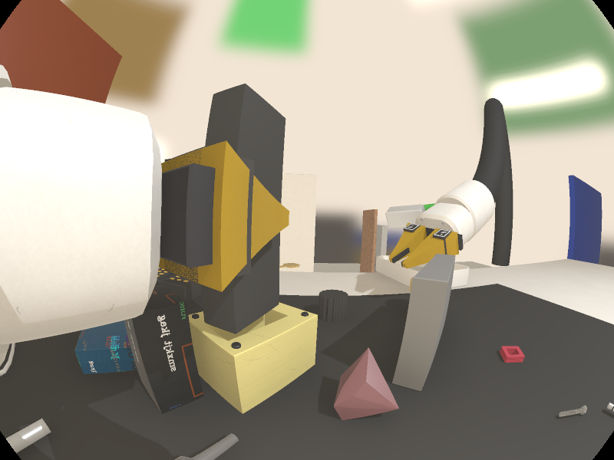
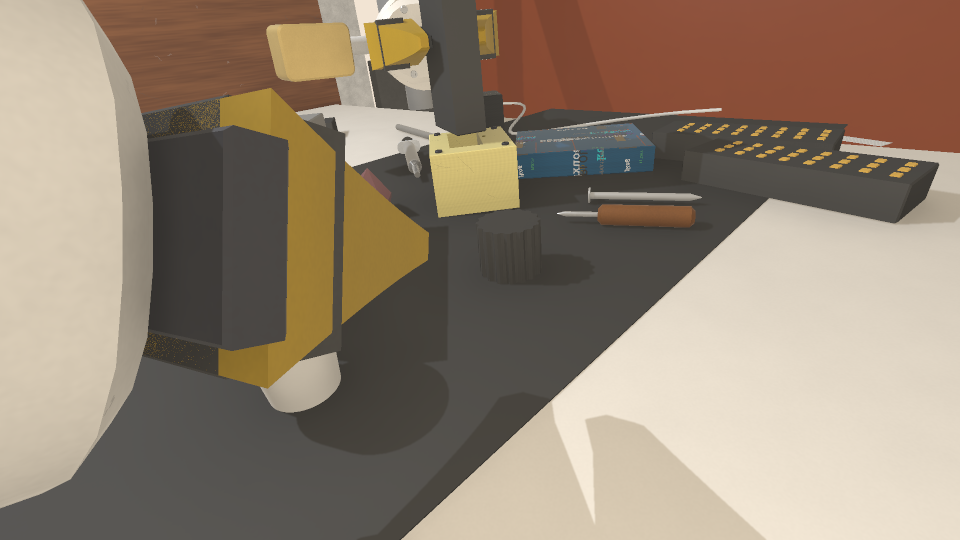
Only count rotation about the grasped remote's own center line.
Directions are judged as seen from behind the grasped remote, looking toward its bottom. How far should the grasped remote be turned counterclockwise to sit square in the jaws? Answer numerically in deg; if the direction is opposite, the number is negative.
-8

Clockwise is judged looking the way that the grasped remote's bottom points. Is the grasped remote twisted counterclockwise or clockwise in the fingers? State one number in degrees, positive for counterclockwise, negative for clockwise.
8

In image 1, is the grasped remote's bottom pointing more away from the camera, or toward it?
away
